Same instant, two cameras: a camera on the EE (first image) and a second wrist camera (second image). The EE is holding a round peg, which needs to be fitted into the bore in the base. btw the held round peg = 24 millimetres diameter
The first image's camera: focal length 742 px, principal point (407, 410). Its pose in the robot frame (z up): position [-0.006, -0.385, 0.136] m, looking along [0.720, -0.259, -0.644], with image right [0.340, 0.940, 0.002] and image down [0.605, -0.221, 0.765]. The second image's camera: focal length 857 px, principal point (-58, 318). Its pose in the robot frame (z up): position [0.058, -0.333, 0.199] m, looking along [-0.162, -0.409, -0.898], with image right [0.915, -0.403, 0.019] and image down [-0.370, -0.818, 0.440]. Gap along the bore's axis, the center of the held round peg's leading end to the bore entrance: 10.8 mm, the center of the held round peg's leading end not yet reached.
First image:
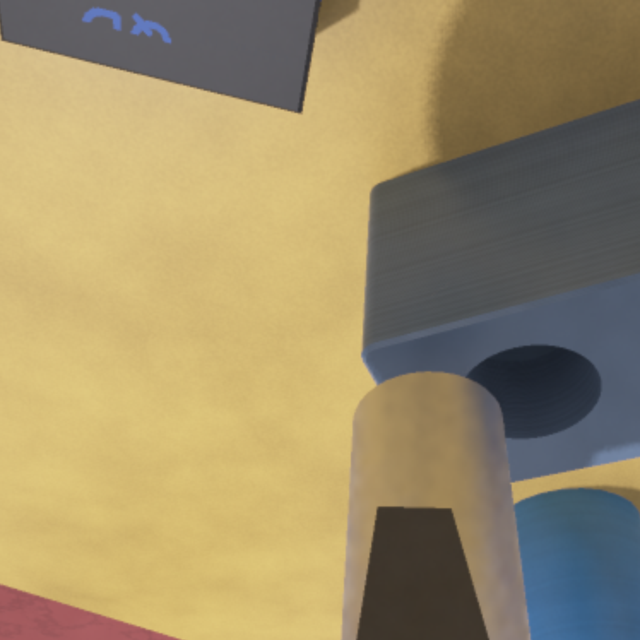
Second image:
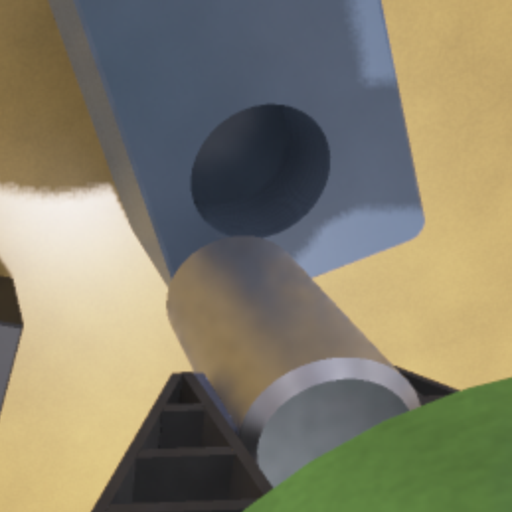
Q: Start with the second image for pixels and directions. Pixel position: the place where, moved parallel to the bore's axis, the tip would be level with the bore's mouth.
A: (212, 270)

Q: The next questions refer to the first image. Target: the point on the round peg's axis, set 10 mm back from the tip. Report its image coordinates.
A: (429, 464)

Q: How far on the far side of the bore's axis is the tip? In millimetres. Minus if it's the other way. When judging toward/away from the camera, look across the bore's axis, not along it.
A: -10

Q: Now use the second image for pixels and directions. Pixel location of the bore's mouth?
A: (260, 174)

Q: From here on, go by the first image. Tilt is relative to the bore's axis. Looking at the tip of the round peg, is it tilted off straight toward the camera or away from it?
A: Away

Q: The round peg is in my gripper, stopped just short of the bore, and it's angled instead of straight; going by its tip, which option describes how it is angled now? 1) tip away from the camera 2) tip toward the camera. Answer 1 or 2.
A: 1

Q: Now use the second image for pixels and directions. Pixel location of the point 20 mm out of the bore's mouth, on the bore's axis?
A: (303, 209)

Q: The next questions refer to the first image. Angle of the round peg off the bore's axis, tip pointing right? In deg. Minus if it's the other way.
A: -1

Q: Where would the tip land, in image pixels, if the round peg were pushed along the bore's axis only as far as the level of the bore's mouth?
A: (426, 366)

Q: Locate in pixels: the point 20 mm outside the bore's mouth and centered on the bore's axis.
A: (542, 488)

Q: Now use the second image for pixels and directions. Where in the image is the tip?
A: (230, 293)

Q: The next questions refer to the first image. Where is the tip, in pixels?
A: (427, 415)

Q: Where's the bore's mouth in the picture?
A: (529, 395)

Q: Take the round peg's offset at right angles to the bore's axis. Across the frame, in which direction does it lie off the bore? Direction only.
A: left

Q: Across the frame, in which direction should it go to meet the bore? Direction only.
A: right

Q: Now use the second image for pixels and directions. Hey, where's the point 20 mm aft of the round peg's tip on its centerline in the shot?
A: (265, 345)
